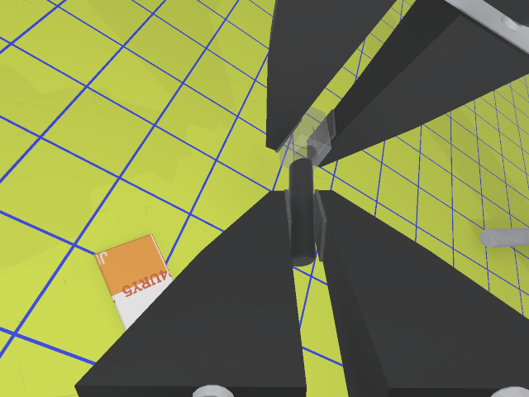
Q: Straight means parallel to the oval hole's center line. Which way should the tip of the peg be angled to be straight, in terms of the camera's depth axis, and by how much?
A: Away from the camera, 11°

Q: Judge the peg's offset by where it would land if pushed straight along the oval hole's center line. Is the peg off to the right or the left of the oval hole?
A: It's off to the left.

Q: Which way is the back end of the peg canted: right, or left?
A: It's canted left.

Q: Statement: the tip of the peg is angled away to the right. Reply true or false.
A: true

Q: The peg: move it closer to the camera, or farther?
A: Farther

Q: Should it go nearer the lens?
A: No

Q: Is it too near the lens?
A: Yes

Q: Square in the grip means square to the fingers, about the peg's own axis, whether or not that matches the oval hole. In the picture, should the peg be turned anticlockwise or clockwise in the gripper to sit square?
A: anticlockwise

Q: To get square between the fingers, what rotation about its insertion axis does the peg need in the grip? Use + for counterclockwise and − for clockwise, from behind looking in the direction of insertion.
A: 28°
